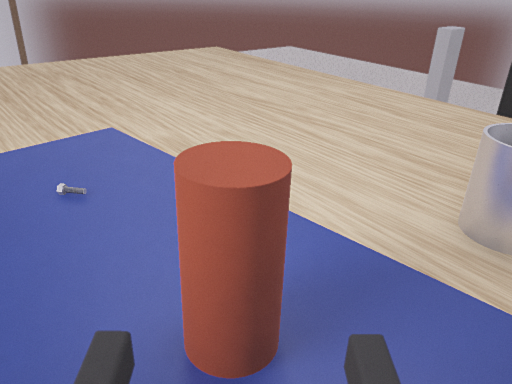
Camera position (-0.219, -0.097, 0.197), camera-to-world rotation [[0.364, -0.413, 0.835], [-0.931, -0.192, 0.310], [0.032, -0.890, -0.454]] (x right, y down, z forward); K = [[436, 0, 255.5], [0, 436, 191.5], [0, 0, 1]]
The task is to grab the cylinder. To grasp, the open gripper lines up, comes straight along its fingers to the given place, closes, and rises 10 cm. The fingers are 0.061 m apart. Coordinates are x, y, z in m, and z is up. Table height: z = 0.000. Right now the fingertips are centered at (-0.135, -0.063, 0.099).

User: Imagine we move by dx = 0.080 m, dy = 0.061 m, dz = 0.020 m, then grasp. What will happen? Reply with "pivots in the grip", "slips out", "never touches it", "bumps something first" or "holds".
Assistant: bumps something first

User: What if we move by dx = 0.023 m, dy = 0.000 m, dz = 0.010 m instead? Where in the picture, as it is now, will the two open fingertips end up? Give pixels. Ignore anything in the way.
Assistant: (173, 274) and (363, 277)

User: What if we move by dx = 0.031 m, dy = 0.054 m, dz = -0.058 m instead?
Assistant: (83, 356) and (221, 358)

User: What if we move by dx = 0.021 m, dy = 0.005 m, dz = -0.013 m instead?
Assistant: (160, 327) and (337, 330)

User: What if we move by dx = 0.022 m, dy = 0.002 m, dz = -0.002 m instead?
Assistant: (170, 302) and (353, 305)
